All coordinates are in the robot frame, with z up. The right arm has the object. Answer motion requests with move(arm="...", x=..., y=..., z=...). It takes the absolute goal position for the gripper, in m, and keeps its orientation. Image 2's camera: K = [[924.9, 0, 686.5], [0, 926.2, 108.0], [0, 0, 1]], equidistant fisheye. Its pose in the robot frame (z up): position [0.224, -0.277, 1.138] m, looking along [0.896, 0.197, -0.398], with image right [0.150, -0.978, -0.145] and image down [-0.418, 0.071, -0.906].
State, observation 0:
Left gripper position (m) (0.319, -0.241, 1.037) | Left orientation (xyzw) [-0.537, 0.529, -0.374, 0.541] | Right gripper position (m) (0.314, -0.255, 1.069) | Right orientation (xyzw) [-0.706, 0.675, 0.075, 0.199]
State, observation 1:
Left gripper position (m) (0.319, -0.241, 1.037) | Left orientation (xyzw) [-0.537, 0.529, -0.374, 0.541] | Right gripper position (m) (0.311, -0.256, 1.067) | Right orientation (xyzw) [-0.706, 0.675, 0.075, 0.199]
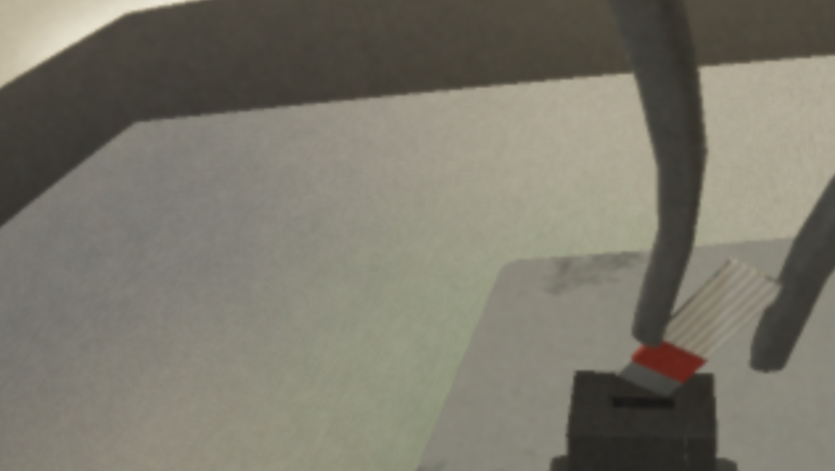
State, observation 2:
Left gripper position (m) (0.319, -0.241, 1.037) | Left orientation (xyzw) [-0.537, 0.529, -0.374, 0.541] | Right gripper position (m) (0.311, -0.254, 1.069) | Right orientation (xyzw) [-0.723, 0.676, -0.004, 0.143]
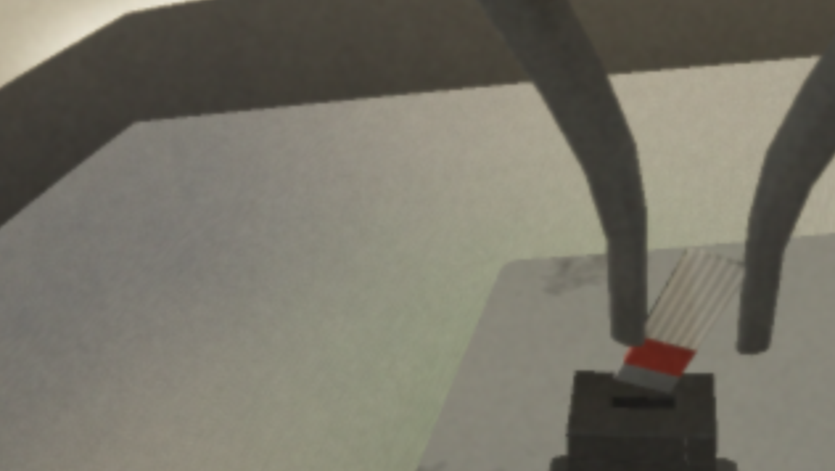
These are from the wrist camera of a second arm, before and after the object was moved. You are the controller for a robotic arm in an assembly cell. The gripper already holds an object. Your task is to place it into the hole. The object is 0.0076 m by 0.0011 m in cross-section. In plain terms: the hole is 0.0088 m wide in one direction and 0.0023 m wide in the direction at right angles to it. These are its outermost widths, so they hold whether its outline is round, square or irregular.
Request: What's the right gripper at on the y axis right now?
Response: -0.254

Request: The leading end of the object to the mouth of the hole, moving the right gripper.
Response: move(arm="right", x=0.313, y=-0.253, z=1.064)

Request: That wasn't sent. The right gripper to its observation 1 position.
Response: move(arm="right", x=0.311, y=-0.256, z=1.067)

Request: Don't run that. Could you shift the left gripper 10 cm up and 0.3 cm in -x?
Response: move(arm="left", x=0.316, y=-0.241, z=1.137)
